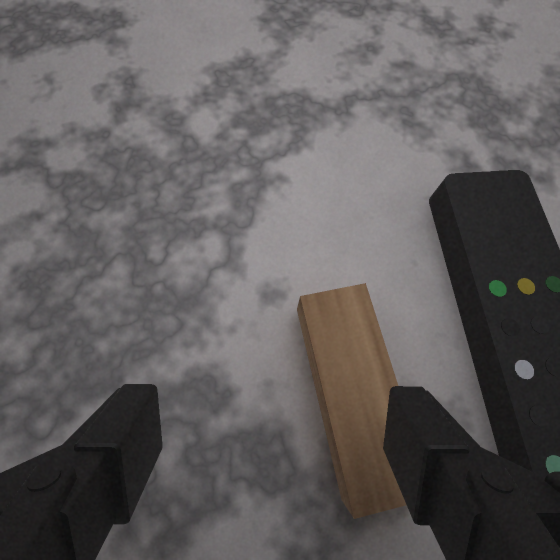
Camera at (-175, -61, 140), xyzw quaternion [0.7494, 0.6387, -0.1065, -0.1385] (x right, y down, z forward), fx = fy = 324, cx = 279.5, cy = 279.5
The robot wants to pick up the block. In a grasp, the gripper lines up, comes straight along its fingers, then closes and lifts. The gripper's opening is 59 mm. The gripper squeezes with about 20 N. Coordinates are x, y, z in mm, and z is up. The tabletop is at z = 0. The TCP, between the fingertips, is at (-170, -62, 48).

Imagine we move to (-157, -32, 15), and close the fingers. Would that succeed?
Yes.

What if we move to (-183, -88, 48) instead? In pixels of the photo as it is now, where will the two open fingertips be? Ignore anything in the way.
(60, 383) and (279, 384)

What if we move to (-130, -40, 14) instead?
(270, 533) and (453, 533)

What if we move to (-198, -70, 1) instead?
(176, 344) and (315, 345)

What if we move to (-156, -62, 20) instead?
(190, 460) and (370, 461)
